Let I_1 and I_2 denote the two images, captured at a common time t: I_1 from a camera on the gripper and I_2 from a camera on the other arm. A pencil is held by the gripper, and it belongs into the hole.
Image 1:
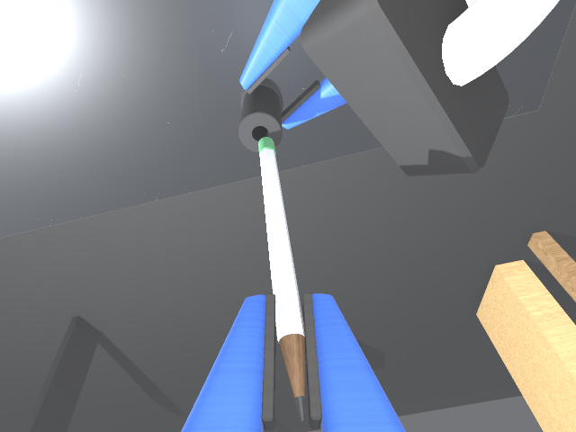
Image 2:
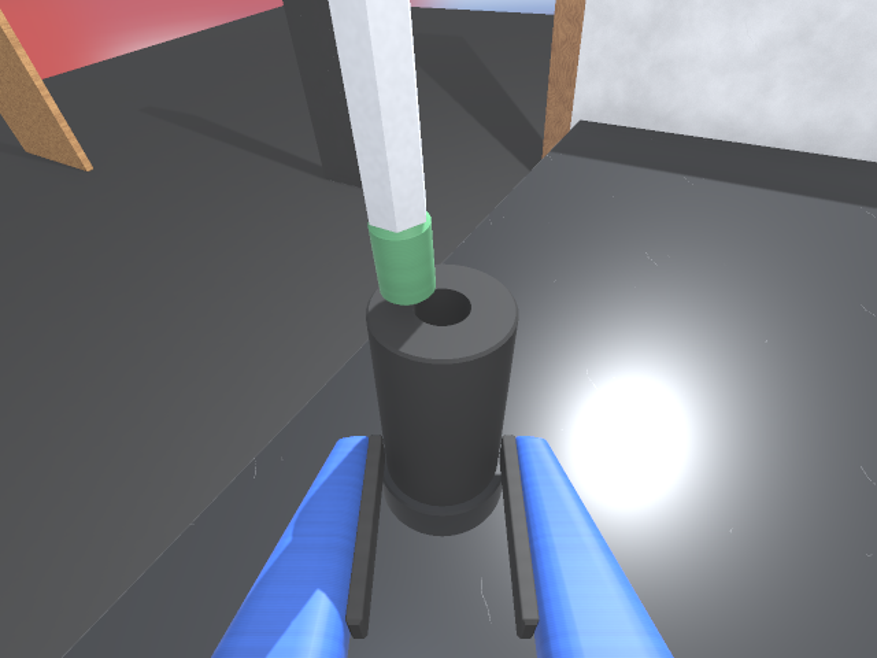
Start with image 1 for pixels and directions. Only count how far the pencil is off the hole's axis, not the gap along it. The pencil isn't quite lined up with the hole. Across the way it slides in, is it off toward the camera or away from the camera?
away

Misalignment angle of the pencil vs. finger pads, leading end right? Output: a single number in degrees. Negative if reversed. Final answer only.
-5.6

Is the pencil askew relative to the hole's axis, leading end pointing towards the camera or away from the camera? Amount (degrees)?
away, 0.5 degrees

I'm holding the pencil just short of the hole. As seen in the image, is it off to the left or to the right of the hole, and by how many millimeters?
To the right, 2.8 mm

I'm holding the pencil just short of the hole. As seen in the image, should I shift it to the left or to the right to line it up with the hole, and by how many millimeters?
To the left, 2.8 mm

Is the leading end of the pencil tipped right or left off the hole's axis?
left

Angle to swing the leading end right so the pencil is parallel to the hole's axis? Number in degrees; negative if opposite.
4.1
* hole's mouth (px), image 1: (260, 133)
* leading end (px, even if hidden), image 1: (266, 143)
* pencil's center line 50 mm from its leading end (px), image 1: (275, 210)
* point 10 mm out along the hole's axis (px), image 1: (259, 144)
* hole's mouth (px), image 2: (442, 306)
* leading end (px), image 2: (408, 291)
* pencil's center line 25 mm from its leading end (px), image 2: (382, 89)
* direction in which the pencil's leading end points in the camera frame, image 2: [0.05, 0.68, 0.73]
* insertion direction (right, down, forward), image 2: [0.00, 0.72, 0.69]
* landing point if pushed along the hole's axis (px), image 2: (409, 303)
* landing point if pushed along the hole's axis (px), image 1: (266, 141)
